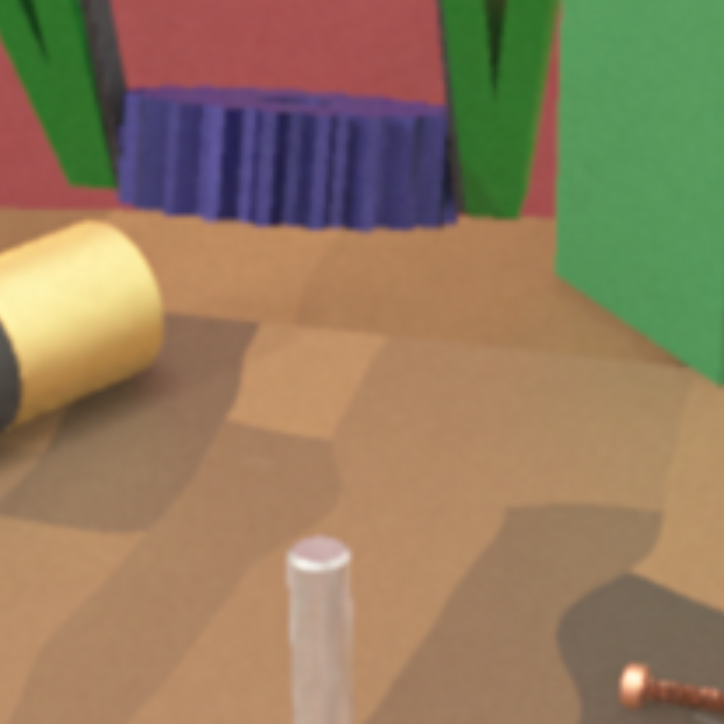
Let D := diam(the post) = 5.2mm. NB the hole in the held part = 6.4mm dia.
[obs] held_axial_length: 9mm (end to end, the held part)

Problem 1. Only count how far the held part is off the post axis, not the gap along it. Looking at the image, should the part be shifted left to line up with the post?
No

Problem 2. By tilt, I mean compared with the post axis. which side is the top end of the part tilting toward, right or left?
right

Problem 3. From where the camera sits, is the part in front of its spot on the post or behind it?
behind

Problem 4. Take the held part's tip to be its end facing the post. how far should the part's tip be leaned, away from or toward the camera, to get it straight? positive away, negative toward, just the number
+17°

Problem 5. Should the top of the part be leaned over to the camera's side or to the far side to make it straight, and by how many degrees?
To the camera's side, 17 degrees.
